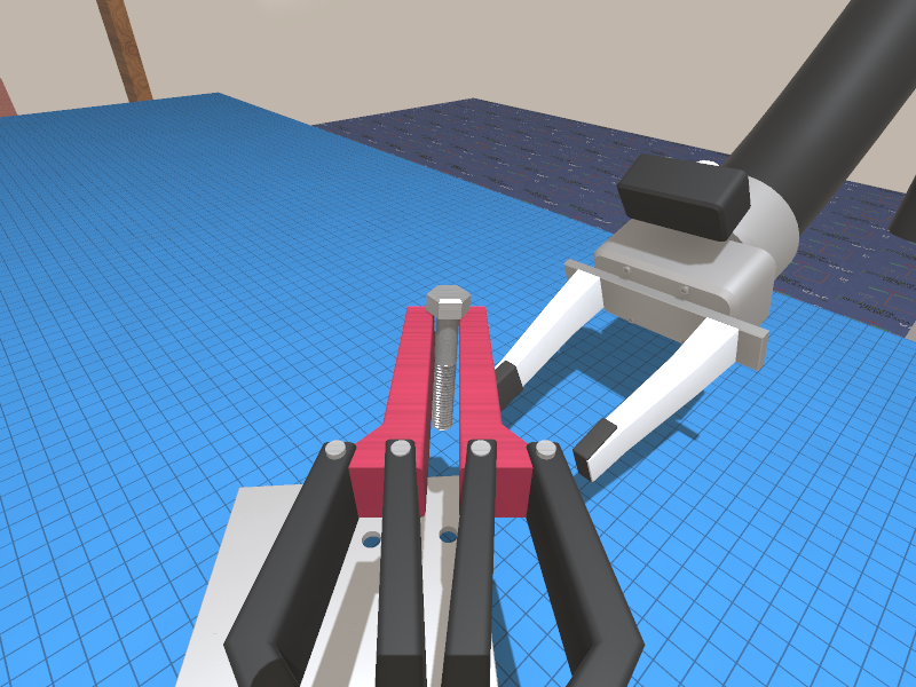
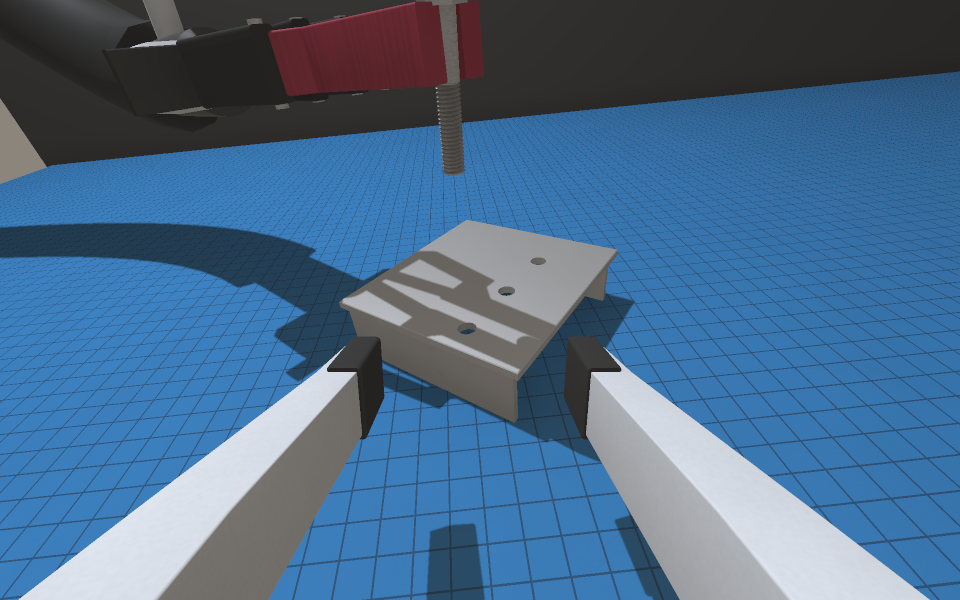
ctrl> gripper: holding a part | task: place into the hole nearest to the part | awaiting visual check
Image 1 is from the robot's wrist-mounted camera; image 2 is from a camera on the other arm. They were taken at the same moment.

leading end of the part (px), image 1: (442, 424)
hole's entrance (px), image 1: (448, 534)
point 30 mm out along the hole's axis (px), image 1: (448, 491)
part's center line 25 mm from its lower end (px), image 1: (444, 368)
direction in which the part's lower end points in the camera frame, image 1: [-0.06, 0.86, 0.51]
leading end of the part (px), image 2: (454, 171)
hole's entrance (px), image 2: (467, 328)
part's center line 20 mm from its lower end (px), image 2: (449, 110)
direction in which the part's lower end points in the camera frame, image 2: [0.04, 0.76, 0.65]
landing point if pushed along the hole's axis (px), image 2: (470, 325)
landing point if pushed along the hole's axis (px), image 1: (442, 534)

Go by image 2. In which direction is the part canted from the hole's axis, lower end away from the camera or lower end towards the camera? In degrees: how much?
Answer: 5 deg away

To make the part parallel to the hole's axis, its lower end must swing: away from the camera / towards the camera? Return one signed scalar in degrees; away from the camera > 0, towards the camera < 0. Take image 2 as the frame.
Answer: -5

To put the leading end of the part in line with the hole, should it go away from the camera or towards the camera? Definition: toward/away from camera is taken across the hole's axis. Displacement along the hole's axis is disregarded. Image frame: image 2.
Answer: towards

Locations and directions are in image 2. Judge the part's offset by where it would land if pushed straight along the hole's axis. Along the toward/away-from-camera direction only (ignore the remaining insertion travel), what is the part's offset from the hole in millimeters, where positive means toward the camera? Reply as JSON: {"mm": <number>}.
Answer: {"mm": -2.0}

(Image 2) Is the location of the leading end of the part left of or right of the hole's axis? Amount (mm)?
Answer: 1.8 mm right

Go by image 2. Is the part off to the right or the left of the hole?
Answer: It's off to the right.

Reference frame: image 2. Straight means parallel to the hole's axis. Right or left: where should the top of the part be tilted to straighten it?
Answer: left

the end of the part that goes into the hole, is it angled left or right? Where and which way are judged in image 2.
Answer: left
